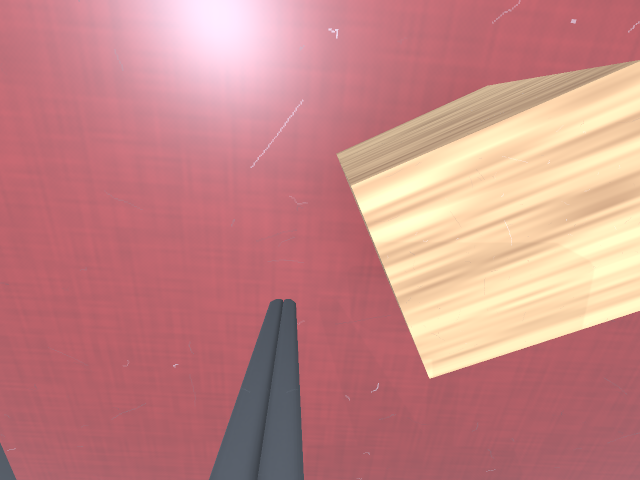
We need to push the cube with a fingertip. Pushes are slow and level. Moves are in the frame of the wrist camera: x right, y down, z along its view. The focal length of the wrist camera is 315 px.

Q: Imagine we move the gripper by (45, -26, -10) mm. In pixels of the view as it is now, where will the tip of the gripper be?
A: (433, 226)

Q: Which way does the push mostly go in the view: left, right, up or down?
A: right

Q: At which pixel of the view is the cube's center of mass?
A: (462, 213)

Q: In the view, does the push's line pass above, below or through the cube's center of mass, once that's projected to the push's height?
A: Above it

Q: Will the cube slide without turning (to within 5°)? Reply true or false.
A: false

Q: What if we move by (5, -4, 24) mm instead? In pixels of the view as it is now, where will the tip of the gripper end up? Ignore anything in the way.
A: (303, 284)
